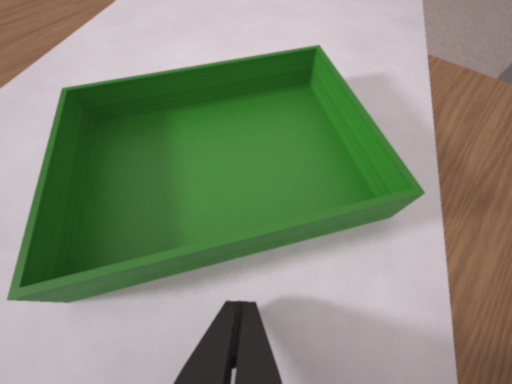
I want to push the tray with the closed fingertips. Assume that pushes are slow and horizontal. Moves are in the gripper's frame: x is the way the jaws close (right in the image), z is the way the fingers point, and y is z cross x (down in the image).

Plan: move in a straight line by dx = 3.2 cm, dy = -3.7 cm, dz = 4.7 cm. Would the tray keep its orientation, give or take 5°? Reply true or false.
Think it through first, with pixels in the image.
The push goes from (241, 306) to (296, 203).
In the image, it goes mostly up.
The center of mass is at (219, 155).
The push's line passes right of the center of mass.
Pushing up, right of the center of mass, turns it counterclockwise.
Answer: false

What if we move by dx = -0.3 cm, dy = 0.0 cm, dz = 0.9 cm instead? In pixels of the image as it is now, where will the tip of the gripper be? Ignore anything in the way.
(236, 292)

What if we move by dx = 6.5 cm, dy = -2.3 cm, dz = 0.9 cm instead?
(370, 262)
